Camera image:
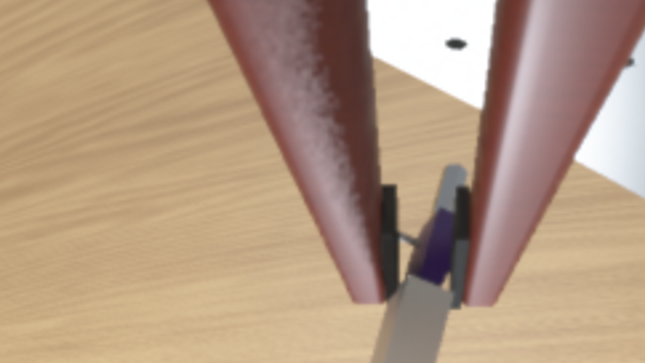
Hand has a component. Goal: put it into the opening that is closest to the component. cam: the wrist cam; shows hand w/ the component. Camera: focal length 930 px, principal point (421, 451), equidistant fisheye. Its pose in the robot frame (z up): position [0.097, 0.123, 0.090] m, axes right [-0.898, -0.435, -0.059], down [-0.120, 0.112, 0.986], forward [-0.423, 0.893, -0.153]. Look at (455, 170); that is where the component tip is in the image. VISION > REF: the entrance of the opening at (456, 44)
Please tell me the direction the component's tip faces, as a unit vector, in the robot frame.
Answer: [-0.23, 0.05, -0.97]

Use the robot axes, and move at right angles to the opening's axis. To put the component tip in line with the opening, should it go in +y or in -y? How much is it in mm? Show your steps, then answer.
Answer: Move right ≈ -0.9 mm, along [-0.90, -0.44, 0.00]
Move away from the camera ≈ -1.4 mm, along [-0.44, 0.90, 0.00]
y: -0.9 × -0.44 + -1.4 × 0.9 = -0.9 mm
So: -y, 0.9 mm

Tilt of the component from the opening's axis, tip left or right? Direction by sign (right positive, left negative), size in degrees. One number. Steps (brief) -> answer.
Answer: Tip at (455, 170)
20 mm back along its center line: (420, 296)
If it were straight, that would be at (448, 309)
The difference has a component of 28.1 px left
At about 7.84 px/mm, that's 28.1 / 7.84 = 3.6 mm
Its tail end leans asin(3.6 / 20) = 10° that way, so its tip points right
So: 10

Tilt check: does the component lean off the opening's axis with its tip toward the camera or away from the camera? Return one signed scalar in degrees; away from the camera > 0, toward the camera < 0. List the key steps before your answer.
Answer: If it were straight, the component would be seen about 64° from end-on
It's seen about 56° from end-on
Its tail end leans 64 - 56 = 8° toward the camera, so its tip points away from the camera
So: 8

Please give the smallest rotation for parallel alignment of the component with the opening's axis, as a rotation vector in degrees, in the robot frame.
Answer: [-3, -13, 0]

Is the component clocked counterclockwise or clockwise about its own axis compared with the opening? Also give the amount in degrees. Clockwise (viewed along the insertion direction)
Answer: Hard to tell from this view: probably between 2° counterclockwise and 49° counterclockwise. A closer look or another angle would help.

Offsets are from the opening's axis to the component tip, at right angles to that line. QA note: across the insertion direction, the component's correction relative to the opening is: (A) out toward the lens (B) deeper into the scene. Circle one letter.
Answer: A

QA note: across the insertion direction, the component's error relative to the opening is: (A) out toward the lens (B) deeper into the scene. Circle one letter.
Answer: B
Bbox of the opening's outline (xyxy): [442, 36, 469, 51]
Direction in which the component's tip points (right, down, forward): [0.24, -0.93, 0.29]
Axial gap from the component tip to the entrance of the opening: 19.8 mm
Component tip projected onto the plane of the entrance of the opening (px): (461, 49)
